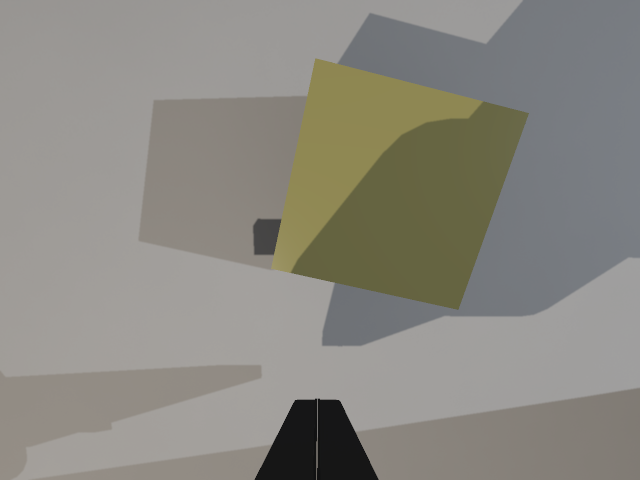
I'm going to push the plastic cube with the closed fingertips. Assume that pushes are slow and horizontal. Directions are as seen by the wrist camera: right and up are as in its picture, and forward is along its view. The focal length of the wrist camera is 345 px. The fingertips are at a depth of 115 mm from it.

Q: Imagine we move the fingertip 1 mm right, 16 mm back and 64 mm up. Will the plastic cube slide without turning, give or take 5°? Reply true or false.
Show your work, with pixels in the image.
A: The push goes from (317, 404) to (321, 210).
In the image, it goes mostly up.
The center of mass is at (376, 185).
The push's line passes left of the center of mass.
Pushing up, left of the center of mass, turns it clockwise.
Answer: false

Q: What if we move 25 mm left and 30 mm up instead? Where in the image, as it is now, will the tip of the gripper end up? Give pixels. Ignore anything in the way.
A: (243, 314)
